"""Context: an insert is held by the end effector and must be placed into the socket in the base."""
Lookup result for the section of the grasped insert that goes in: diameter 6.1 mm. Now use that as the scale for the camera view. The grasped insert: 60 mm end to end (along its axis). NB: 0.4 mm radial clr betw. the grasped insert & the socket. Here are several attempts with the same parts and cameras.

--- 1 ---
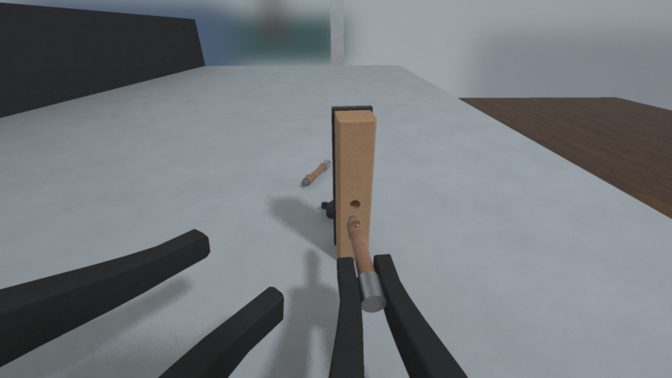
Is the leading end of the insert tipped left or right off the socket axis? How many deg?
0 deg

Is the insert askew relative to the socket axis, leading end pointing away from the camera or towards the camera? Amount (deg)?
0 deg

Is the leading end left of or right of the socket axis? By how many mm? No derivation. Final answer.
3 mm left
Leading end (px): (353, 219)
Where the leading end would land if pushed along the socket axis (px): (349, 205)
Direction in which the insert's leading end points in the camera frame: [-0.10, -0.49, 0.87]

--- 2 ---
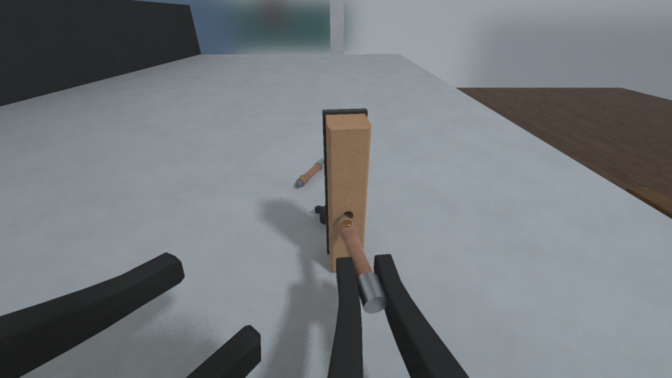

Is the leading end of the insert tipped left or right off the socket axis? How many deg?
7 deg left

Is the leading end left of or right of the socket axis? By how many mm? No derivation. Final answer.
3 mm left
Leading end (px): (342, 218)
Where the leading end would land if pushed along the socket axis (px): (342, 216)
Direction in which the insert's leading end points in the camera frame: [-0.22, -0.51, 0.83]

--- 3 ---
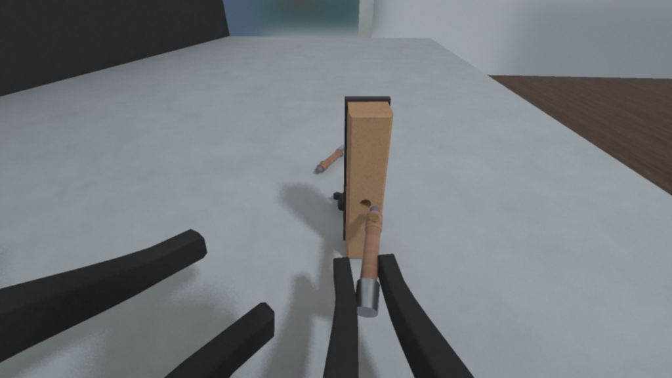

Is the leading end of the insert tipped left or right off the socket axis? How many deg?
11 deg right

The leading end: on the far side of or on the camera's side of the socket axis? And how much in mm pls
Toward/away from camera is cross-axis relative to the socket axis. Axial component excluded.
1 mm to the camera's side

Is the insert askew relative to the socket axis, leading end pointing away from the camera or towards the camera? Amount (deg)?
7 deg towards

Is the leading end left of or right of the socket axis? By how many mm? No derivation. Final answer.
5 mm right
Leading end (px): (375, 209)
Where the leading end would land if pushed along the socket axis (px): (373, 202)
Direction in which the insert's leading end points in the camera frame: [0.16, -0.68, 0.71]

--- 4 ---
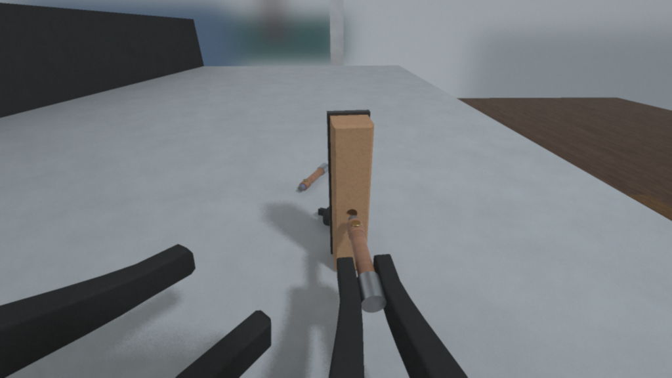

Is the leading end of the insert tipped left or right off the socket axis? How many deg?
0 deg

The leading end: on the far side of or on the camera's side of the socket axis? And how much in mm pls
0 mm

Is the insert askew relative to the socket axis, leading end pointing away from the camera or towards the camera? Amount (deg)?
0 deg

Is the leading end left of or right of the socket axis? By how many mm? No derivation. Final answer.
0 mm
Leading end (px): (353, 219)
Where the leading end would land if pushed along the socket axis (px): (351, 213)
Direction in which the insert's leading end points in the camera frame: [-0.10, -0.49, 0.87]

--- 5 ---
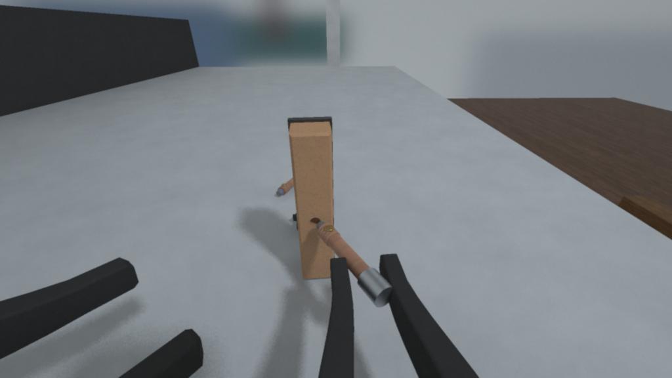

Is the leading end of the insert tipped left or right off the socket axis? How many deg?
25 deg left

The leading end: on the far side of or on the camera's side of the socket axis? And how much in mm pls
2 mm to the camera's side

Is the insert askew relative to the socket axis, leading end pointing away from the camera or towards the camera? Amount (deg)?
1 deg away

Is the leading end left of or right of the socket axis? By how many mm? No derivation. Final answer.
3 mm right
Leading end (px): (320, 225)
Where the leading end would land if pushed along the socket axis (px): (320, 219)
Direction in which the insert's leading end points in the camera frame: [-0.50, -0.40, 0.76]
